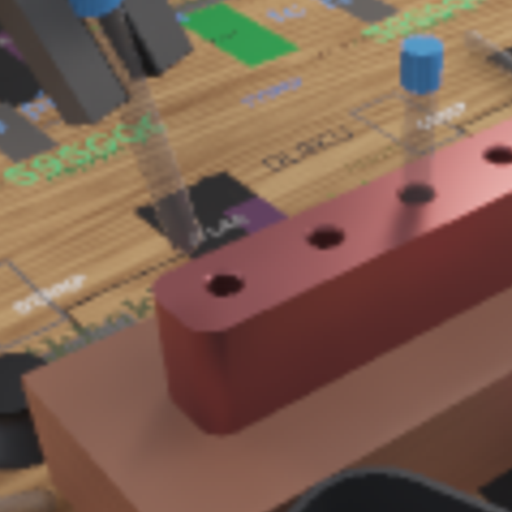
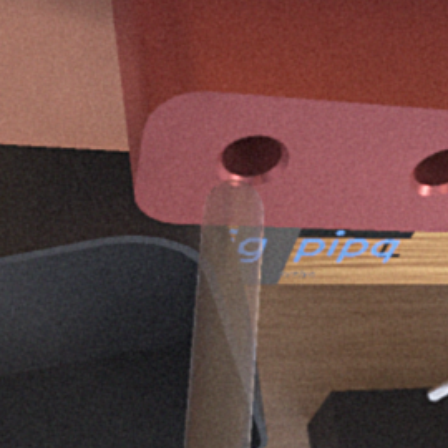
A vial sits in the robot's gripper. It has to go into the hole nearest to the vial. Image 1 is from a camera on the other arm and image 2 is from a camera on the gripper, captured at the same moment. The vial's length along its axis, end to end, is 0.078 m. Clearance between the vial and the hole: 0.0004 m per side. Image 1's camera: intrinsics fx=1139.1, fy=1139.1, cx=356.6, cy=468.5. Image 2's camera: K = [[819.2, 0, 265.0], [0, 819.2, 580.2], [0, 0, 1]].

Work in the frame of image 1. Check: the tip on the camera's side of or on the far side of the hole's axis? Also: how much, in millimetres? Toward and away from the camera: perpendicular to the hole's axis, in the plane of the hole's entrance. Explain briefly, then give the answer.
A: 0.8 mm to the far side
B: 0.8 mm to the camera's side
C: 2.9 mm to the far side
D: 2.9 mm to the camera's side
Image 1: tip at x=189, y=248, hole at x=224, y=282
Image 2: tip at x=235, y=187, hole at x=252, y=162
Let g be the gap along the axis, d the offset away from image 1's camera, and s the offset to the right in image 1
s ≈ -7.8 mm
In image 1 it looks 9.1 mm out along the axis: 0.8 g + 0.6 d + 0.01 s = 9.1
In image 2 it looks 2.8 mm out along the axis: 0.8 g - 0.4 d + 0.45 s = 2.8
Solving: g = 9.3 mm, d = 2.9 mm
Answer: C

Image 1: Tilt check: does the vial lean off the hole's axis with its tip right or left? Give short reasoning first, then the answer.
Tip at x=189, y=248
50 mm back along its center line: x=125, y=78
If it were straight, that would be at x=163, y=60
The difference has a component of 40.1 px left
At about 4.63 px/mm, that's 40.1 / 4.63 = 8.7 mm
Its back end leans asin(8.7 / 50) = 10° that way, so its tip points right
Answer: right

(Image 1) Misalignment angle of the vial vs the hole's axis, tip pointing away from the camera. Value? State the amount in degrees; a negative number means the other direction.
5

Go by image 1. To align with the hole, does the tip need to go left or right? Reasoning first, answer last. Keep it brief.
Tip at x=189, y=248, hole at x=224, y=282
Gap along the axis ≈ 9.3 mm
Pushed straight in, it lands at x=193, y=278
Its miss has a component of 30.5 px left
Scale that way ≈ 3.92 px/mm
Offset = 30.5 / 3.92 = 7.8 mm
Answer: right
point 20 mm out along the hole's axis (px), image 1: x=216, y=216
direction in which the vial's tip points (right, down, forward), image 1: [0.16, 0.59, 0.79]
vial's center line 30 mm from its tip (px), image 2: x=221, y=381
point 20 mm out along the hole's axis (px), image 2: x=270, y=281
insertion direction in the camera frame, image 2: [-0.14, -0.98, 0.18]
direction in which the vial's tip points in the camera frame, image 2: [0.05, -0.97, 0.23]
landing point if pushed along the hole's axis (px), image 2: x=226, y=129

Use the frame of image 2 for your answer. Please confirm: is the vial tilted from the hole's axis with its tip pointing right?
yes

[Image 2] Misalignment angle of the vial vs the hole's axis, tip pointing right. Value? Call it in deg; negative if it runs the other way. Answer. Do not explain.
11
